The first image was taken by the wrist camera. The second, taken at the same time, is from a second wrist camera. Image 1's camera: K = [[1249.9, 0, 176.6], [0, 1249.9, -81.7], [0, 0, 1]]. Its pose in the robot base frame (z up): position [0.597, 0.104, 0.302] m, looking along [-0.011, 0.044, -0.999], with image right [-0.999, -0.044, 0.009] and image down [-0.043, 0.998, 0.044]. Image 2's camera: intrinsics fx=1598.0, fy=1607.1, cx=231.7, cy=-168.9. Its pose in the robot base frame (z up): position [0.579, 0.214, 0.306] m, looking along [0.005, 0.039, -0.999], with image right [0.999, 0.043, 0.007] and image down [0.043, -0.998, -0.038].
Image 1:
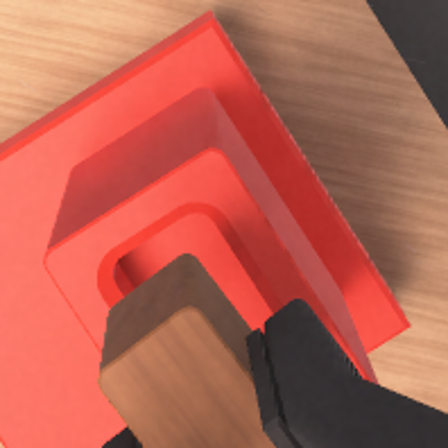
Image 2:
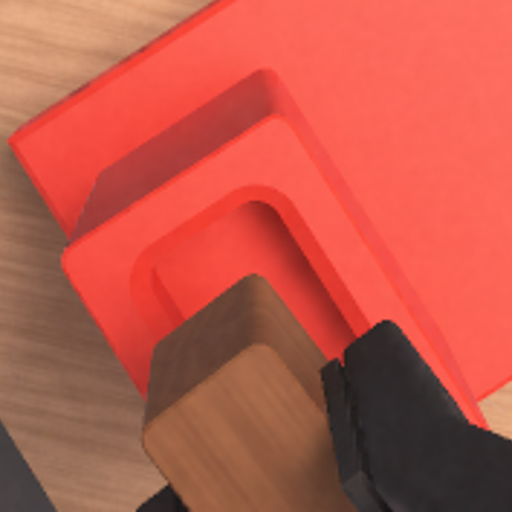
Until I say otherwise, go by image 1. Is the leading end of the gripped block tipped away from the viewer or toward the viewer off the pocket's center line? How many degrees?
2.4 degrees away
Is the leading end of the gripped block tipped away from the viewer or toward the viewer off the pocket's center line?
Away
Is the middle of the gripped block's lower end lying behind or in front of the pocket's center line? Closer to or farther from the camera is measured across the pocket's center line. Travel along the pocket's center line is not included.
In front
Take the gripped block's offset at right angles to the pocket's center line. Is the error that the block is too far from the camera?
No
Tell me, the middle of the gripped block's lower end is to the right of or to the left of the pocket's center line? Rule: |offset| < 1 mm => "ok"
ok
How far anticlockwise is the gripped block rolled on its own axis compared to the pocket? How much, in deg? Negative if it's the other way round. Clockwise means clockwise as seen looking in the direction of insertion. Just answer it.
4.6
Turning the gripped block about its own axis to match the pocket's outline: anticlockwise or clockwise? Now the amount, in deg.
4.6 degrees clockwise
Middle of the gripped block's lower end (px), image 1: [219, 377]
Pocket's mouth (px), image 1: [217, 339]
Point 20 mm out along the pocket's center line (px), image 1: [225, 405]
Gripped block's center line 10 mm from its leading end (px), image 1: [223, 411]
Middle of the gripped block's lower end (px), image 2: [295, 433]
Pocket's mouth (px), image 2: [283, 364]
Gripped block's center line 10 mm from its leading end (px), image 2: [301, 477]
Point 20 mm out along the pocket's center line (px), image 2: [292, 430]
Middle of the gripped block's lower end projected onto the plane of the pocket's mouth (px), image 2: [288, 380]
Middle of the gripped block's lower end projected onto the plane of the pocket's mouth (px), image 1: [214, 327]
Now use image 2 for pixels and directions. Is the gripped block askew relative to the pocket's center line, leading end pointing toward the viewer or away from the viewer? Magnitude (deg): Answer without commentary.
2.4 degrees toward
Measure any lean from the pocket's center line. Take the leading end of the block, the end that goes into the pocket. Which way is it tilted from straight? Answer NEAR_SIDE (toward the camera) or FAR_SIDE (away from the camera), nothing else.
NEAR_SIDE
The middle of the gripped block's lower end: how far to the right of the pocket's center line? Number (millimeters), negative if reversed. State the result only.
0
